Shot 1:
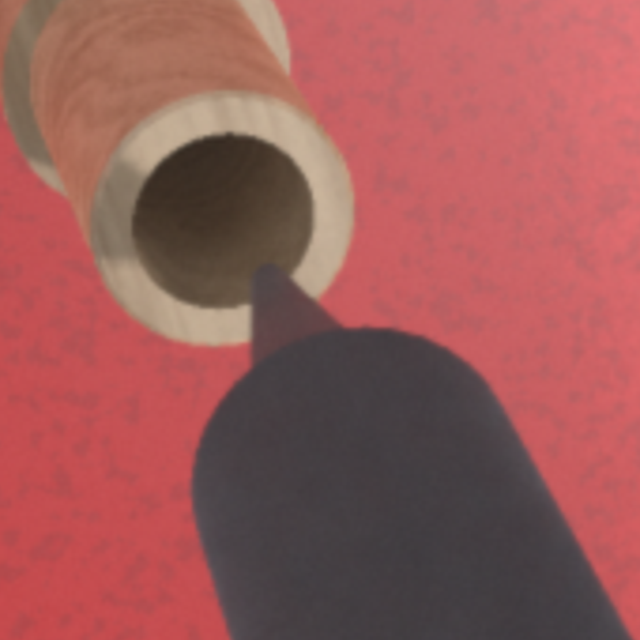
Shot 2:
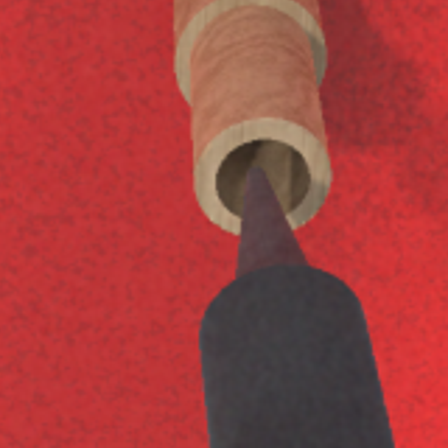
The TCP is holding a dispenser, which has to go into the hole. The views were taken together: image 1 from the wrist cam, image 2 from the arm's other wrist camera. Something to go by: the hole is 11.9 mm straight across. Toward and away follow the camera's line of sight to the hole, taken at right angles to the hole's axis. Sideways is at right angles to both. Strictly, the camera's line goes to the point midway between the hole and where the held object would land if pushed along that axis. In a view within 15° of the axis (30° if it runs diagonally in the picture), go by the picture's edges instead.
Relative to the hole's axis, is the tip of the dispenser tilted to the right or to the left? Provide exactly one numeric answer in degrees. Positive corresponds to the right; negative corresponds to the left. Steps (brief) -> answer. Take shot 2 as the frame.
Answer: Tip at [255, 174]
50 mm back along its center line: [299, 440]
If it were straight, that would be at [280, 433]
The difference has a component of 17.8 px to the right
At about 10.2 px/mm, that's 17.8 / 10.2 = 1.7 mm
Its rear end leans asin(1.7 / 50) = 2° that way, so its tip points to the left
So: -2
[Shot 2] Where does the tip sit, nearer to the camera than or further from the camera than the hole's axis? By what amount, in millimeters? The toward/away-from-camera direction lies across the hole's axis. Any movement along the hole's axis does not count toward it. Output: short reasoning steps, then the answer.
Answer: Shot 2: tip at [255, 174], hole at [262, 181]
Shot 1: tip at [268, 280], hole at [223, 222]
Let g be the gap along the axis, d the offset away from shot 2's camera, and s the offset to the right in shot 2
s ≈ -0.7 mm
In shot 2 it looks -0.9 mm out along the axis: 0.51 g + 0.86 d = -0.9
In shot 1 it looks 4.6 mm out along the axis: 0.36 g - 0.93 d = 4.6
Solving: g = 4.0 mm, d = -3.4 mm
So: 3.4 mm nearer
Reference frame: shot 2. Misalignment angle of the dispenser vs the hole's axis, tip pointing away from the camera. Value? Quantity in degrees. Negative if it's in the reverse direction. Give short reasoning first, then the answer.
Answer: Tip at [255, 174]
50 mm back along its center line: [299, 440]
If it were straight, that would be at [280, 433]
The difference has a component of 9.1 px further from the camera
At about 7.82 px/mm, that's 9.1 / 7.82 = 1.2 mm
Its rear end leans asin(1.2 / 50) = 1° that way, so its tip points nearer to the camera
So: -1
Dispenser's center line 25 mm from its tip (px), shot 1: [332, 430]
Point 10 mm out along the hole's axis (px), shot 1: [251, 274]
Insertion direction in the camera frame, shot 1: [-0.12, -0.42, 0.90]
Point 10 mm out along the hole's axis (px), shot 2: [267, 223]
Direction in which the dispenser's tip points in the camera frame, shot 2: [-0.01, -0.67, 0.74]
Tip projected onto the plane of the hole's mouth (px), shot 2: [254, 158]
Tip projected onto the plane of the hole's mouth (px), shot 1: [257, 259]
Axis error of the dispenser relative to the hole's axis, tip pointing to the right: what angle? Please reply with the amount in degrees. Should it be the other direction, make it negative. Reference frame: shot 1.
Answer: +2
